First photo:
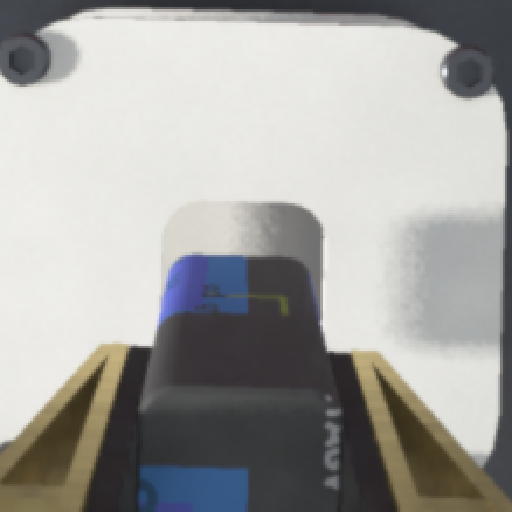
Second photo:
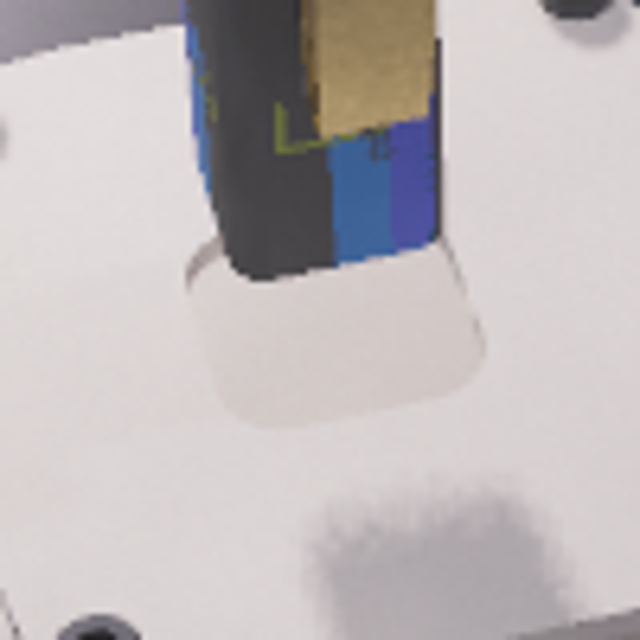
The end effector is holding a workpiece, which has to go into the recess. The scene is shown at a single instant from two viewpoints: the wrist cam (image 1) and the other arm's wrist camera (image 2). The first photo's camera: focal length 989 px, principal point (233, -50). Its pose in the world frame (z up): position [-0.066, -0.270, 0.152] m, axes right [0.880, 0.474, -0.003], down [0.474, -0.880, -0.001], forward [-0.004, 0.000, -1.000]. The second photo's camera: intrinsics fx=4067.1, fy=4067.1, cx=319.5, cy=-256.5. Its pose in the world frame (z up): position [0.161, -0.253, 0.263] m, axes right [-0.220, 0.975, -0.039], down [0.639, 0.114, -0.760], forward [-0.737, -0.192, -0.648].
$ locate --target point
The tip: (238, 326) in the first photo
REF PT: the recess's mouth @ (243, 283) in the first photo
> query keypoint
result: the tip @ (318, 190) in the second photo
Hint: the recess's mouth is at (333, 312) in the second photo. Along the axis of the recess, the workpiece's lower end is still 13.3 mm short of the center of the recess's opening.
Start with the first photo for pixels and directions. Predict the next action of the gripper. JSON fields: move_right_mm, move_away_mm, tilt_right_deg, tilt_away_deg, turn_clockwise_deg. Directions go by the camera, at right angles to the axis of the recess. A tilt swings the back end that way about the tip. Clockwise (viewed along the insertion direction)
{"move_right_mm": 0.7, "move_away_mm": -0.5, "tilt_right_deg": 0, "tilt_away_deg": 0, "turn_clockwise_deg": 0}
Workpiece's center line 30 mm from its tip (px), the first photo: (238, 458)
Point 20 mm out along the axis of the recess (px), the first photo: (244, 344)
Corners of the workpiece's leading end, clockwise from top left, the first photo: (171, 255), (308, 259), (304, 396), (167, 392)
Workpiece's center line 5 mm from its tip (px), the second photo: (316, 144)
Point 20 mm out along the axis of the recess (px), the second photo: (324, 132)
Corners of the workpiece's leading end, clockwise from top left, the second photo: (194, 138), (393, 97), (447, 243), (240, 287)
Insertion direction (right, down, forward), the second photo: [0.04, 0.76, 0.65]
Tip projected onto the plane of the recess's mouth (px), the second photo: (325, 307)
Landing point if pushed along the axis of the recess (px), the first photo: (237, 287)
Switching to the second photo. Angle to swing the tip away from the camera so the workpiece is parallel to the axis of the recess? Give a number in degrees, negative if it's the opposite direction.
0
